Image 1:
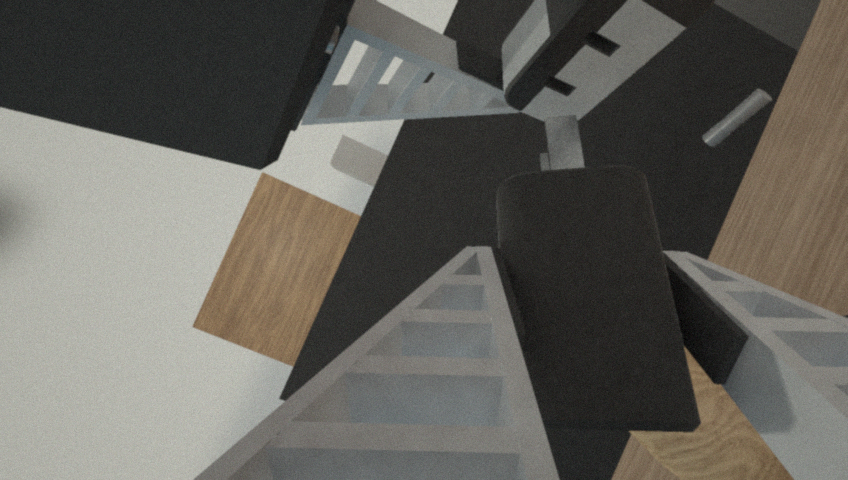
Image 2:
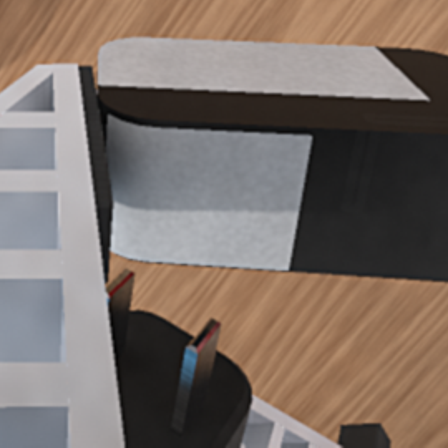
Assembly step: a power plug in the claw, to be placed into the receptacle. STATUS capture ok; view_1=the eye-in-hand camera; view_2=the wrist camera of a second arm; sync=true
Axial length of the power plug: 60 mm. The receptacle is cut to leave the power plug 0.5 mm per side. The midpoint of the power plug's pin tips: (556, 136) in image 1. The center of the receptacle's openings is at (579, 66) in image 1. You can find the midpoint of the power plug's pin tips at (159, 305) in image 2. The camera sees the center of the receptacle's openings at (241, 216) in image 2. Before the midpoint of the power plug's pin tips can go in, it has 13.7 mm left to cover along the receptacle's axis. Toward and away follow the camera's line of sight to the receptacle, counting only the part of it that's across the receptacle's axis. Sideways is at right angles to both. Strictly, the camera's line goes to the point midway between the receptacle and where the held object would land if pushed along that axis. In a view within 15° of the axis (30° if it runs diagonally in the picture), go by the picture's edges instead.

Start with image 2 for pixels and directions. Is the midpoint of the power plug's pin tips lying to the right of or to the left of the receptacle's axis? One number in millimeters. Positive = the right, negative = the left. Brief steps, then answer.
Tip at (159, 305), receptacle at (241, 216)
Gap along the axis ≈ 13.7 mm
Pushed straight in, it lands at (168, 214)
Its miss has a component of 73.2 px to the left
Scale that way ≈ 8.72 px/mm
Offset = 73.2 / 8.72 = 8.4 mm
So: -8.4
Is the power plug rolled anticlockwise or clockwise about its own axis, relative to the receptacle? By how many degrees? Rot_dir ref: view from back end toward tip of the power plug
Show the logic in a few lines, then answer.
Across its tip, its midline runs from (113, 278) to (210, 336)
Matched to the receptacle, that would run from (103, 299) to (216, 311)
So it's rolled about 35° anticlockwise
So: 35° anticlockwise
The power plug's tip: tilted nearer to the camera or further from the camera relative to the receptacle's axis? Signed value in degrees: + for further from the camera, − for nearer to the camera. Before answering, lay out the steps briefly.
Tip at (159, 305)
20 mm back along its center line: (141, 414)
If it were straight, that would be at (148, 421)
The difference has a component of 4.9 px further from the camera
At about 6.13 px/mm, that's 4.9 / 6.13 = 0.8 mm
Its back end leans asin(0.8 / 20) = 2° that way, so its tip points nearer to the camera
So: -2
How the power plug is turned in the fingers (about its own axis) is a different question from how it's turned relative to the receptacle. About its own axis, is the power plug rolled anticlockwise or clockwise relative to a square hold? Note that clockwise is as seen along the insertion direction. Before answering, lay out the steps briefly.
Across its tip, its midline runs from (113, 278) to (210, 336)
Square in the fingers, that would run from (108, 283) to (214, 329)
So it's rolled about 10° anticlockwise
So: Anticlockwise
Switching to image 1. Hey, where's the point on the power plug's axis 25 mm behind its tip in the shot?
(569, 238)
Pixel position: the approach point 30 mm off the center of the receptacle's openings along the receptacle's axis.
(598, 177)
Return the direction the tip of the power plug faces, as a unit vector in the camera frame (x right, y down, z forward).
[0.02, -0.92, 0.40]
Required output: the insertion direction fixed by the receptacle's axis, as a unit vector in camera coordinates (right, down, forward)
[0.05, -0.89, 0.45]
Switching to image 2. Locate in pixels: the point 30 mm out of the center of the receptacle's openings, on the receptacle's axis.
(214, 403)
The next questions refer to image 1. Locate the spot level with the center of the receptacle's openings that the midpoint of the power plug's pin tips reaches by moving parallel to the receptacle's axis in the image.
(550, 92)
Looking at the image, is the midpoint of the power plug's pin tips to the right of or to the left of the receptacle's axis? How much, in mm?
6.8 mm left
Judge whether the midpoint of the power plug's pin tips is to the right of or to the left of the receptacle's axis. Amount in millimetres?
6.8 mm left
